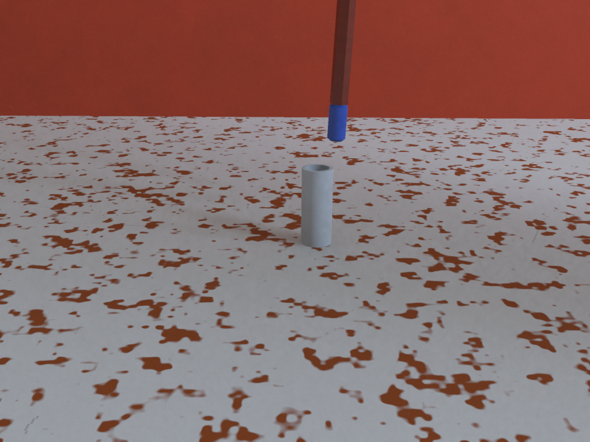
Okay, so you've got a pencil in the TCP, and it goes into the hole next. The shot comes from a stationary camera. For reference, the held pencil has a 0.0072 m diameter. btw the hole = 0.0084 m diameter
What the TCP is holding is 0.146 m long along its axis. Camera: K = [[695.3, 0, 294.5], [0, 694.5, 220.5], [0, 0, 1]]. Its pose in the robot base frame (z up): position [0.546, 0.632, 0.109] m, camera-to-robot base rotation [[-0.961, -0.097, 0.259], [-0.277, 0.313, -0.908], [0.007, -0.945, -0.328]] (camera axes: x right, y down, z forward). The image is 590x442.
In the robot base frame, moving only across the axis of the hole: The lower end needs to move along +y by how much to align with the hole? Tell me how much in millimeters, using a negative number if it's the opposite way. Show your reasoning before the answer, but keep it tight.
Move right ≈ -6.6 mm, along [-0.97, -0.23, 0.00]
Move farther from the camera ≈ -35.8 mm, along [0.23, -0.97, 0.00]
y: -6.6 × -0.23 + -35.8 × -0.97 = 36.2 mm
So: +36.2

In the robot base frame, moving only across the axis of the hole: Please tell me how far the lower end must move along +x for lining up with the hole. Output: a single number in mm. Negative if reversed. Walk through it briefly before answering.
Move right ≈ -6.6 mm, along [-0.97, -0.23, 0.00]
Move farther from the camera ≈ -35.8 mm, along [0.23, -0.97, 0.00]
x: -6.6 × -0.97 + -35.8 × 0.23 = -1.8 mm
So: -1.8

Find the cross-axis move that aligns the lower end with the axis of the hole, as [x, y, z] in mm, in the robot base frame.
[-1.8, 36.4, 0.0]

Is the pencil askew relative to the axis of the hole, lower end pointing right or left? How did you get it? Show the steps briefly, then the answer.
Lower end at x=336, y=140
30 mm back along its center line: x=341, y=63
If it were straight, that would be at x=338, y=62
The difference has a component of 3.7 px right
At about 2.63 px/mm, that's 3.7 / 2.63 = 1.4 mm
Its back end leans asin(1.4 / 30) = 3° that way, so its lower end points left
So: Left

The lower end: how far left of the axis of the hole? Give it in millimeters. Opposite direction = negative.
-6.6

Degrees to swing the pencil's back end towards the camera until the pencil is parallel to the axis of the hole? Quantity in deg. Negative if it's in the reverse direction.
-1

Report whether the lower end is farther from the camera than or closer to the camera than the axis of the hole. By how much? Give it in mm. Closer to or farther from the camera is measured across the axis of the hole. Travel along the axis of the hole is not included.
Farther, 35.8 mm

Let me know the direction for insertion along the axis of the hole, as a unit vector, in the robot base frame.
[0.00, 0.00, -1.00]

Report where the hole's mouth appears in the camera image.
x=317, y=167

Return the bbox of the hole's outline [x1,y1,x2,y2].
[305, 164, 329, 170]

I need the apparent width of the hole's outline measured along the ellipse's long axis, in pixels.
24 px

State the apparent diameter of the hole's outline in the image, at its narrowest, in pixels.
6 px

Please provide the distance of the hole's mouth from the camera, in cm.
24.3 cm

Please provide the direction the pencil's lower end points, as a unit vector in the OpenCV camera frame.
[-0.05, 0.94, 0.34]

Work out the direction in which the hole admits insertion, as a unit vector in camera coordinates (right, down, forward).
[-0.01, 0.94, 0.33]

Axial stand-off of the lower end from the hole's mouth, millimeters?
1.9 mm

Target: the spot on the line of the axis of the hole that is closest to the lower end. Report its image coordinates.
x=317, y=162

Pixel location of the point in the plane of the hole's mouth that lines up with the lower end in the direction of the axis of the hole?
x=335, y=145
